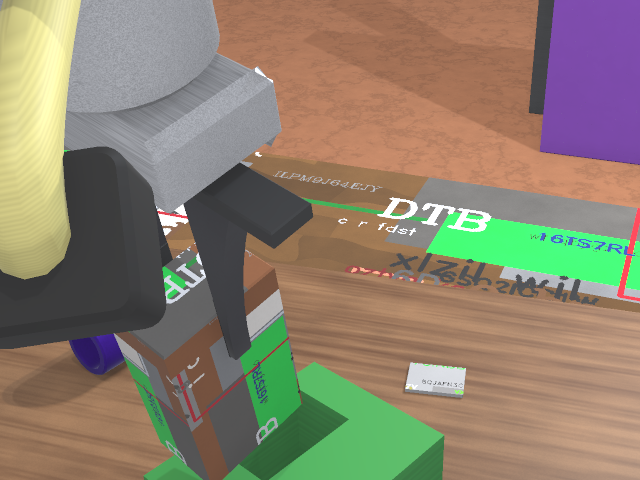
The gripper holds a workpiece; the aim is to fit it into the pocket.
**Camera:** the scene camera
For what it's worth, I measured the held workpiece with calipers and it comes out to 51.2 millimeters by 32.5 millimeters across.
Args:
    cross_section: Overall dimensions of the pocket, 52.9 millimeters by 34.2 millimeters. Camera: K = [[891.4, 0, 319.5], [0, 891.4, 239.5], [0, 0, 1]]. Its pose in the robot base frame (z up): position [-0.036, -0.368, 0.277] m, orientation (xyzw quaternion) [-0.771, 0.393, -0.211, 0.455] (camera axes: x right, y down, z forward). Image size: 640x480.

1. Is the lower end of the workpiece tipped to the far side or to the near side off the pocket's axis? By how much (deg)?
15 degrees to the far side
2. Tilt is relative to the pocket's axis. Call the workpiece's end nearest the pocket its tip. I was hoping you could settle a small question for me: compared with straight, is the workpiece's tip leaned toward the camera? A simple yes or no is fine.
No
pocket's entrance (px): (281, 431)
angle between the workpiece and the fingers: 0 degrees
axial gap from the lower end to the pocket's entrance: 25 mm
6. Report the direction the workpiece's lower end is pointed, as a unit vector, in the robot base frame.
[0.26, 0.11, -0.96]
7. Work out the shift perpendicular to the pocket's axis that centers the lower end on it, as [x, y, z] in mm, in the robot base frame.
[28.2, -1.5, 0.0]
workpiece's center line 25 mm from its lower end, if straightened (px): (227, 376)
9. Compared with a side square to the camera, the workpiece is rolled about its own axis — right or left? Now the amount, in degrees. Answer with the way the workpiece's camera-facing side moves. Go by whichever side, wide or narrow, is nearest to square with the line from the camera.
28 degrees right
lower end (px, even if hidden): (232, 423)
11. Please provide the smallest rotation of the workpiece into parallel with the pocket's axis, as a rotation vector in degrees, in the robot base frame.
[-6, 15, 0]
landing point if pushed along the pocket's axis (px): (237, 467)
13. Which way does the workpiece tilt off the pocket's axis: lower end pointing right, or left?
right
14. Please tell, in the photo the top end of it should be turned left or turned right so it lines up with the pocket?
right
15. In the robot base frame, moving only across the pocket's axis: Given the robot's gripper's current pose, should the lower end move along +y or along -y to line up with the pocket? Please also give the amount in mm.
2 mm -y
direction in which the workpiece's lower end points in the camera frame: [0.10, 0.69, 0.71]
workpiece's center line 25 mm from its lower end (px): (221, 388)
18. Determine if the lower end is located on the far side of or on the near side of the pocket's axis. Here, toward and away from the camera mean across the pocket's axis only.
near side
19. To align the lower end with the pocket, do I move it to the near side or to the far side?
far side
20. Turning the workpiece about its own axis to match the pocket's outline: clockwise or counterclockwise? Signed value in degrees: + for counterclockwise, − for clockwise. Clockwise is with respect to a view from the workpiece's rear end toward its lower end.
1
